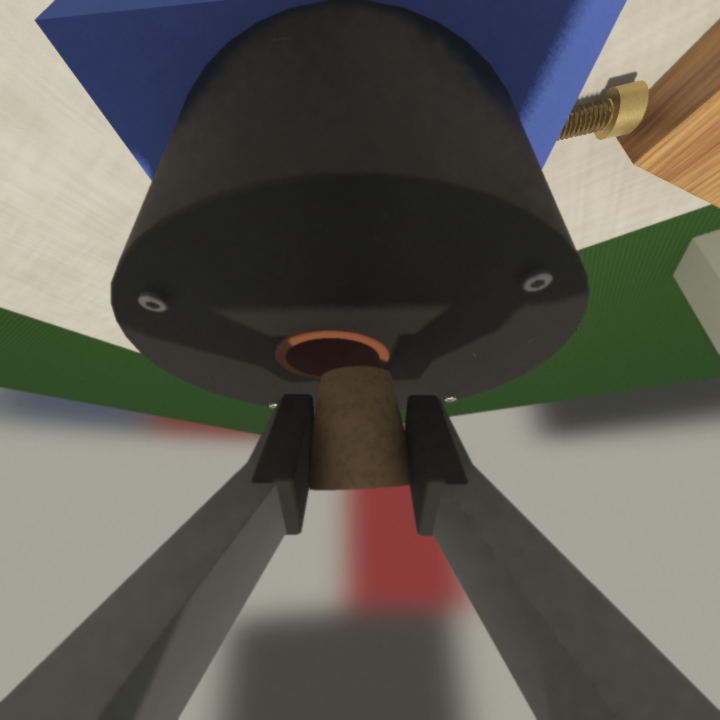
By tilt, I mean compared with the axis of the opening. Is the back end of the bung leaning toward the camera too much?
No
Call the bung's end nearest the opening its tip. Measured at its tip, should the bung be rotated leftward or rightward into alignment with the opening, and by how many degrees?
Rightward, 2°
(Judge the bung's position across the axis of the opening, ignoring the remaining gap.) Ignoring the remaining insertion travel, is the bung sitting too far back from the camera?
Yes.
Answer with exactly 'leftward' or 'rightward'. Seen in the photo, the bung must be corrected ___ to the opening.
leftward
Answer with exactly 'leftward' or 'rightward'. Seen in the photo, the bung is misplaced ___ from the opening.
rightward
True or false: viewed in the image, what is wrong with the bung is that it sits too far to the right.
True
